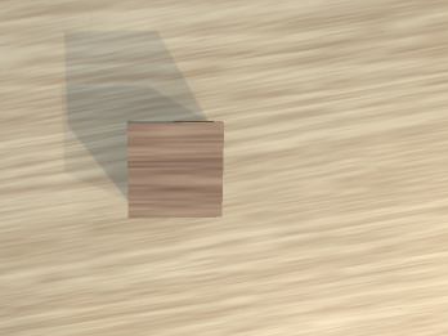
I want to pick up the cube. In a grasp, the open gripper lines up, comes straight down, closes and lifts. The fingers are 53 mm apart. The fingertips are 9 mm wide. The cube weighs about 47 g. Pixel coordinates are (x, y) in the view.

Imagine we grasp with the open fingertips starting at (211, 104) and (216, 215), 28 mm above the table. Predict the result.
It's held firmly, and lifts cleanly.
